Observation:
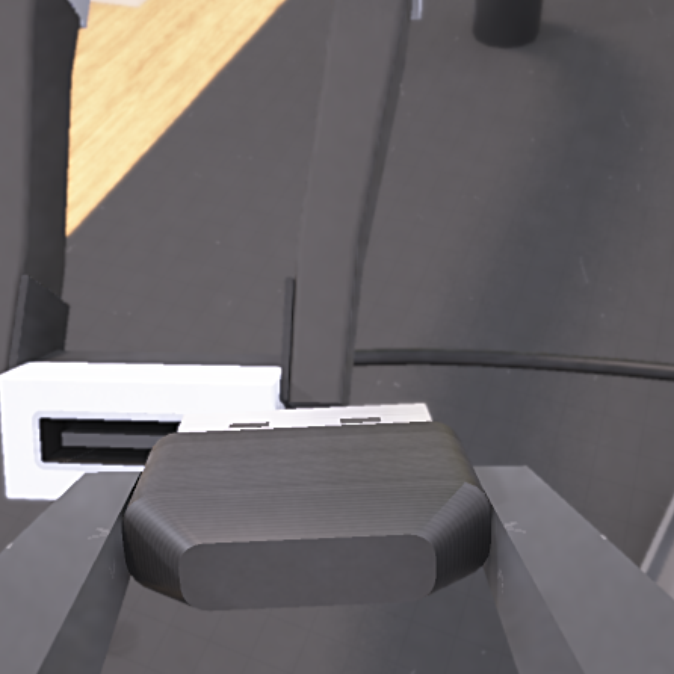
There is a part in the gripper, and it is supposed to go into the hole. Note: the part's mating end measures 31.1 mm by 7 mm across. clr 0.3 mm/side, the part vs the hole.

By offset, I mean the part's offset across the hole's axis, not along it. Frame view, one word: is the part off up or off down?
up
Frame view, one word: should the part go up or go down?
down
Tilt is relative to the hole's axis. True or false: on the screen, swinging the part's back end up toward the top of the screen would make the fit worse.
False
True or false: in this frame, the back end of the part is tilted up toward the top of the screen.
False
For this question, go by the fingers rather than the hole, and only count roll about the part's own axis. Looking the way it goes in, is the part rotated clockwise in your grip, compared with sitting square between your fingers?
No
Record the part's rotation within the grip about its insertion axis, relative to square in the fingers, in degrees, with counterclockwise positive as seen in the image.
+2°
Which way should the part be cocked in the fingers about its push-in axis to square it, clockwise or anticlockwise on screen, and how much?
clockwise, 2°
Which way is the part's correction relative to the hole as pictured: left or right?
Left
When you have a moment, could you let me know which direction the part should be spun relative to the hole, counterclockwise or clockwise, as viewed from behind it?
Clockwise
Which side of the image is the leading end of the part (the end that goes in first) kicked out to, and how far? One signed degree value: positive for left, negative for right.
7°
